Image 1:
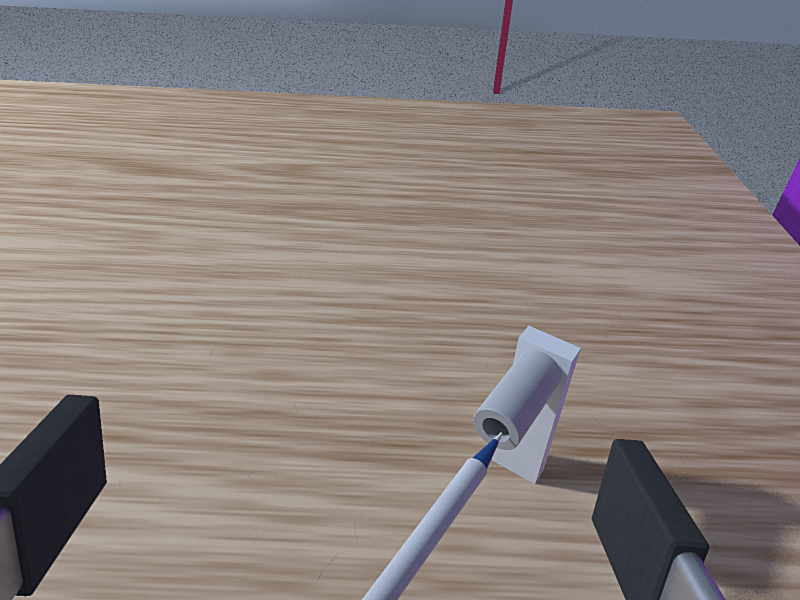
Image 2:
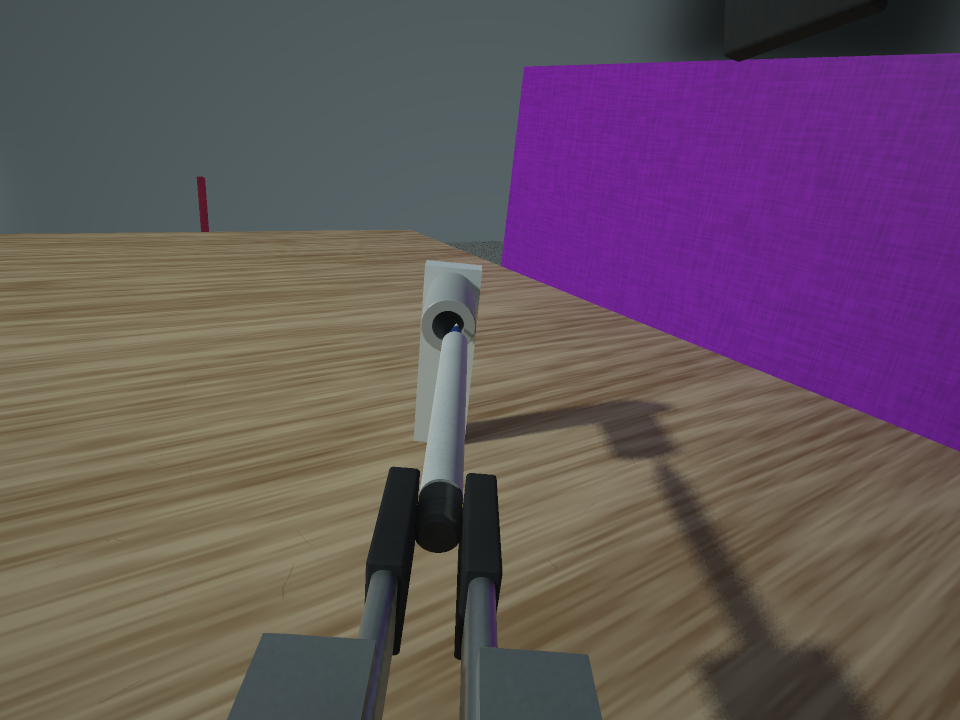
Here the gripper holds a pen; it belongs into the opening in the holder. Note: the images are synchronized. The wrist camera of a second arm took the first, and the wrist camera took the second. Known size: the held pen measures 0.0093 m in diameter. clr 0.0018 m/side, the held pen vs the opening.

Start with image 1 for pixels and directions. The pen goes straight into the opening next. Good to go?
Not yet. Shift the pen 3 mm to the left and 2 mm further from the camera. Then push it straight in.
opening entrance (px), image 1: (495, 430)
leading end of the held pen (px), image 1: (501, 433)
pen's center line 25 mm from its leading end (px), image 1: (472, 473)
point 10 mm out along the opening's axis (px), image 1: (484, 445)
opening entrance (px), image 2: (448, 326)
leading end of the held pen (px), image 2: (456, 324)
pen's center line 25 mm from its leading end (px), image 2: (454, 347)
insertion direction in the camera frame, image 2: [-0.02, -0.38, 0.93]
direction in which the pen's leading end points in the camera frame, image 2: [-0.01, -0.38, 0.93]
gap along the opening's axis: 1 mm
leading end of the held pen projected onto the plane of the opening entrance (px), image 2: (456, 323)
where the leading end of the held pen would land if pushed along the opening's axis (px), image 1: (502, 431)
